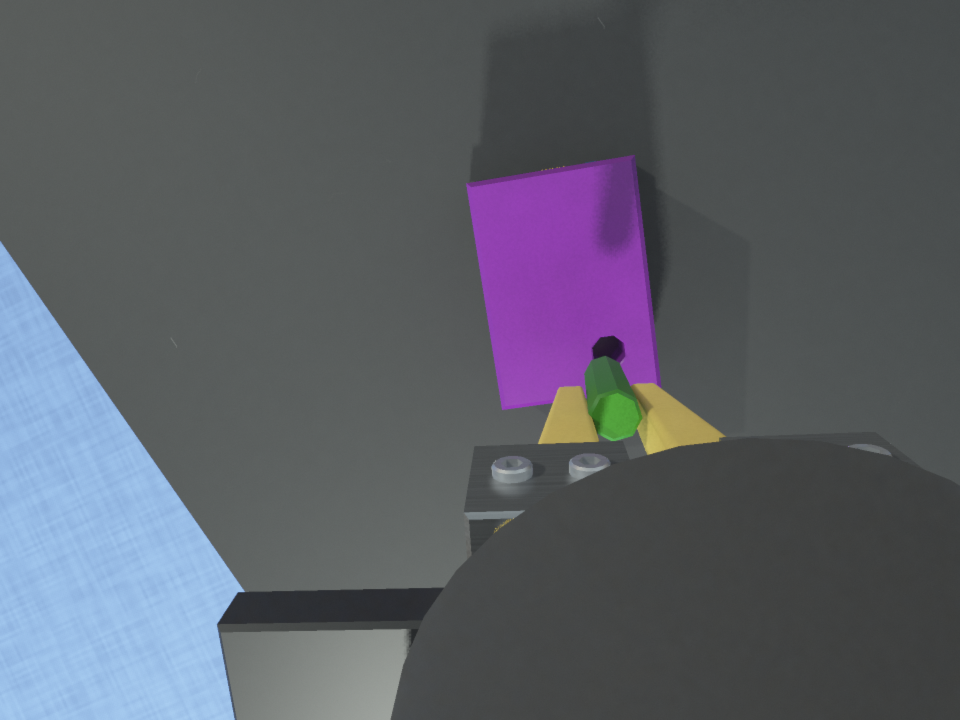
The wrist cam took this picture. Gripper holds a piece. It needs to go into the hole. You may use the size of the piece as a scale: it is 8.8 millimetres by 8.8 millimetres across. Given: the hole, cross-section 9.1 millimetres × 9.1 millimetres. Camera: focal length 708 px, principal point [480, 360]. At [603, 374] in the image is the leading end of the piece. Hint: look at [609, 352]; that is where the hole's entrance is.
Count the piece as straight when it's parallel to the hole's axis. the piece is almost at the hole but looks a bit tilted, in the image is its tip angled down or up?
its tip is angled down.
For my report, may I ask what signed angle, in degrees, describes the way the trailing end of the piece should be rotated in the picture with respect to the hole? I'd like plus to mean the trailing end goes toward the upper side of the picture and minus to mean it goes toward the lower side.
-4°
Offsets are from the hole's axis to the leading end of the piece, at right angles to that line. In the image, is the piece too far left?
Yes
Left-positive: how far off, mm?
4.5 mm
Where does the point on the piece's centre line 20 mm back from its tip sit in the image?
[607, 388]
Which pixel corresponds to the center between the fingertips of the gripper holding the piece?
[606, 398]
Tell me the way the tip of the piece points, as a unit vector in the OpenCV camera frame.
[0.13, -0.13, 0.98]
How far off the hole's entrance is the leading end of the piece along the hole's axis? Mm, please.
Hard to tell when looking along the axis: about 23 to 44 mm. A look from the side would help.
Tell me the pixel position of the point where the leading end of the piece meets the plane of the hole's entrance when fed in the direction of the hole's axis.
[592, 352]
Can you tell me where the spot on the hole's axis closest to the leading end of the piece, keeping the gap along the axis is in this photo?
[622, 375]
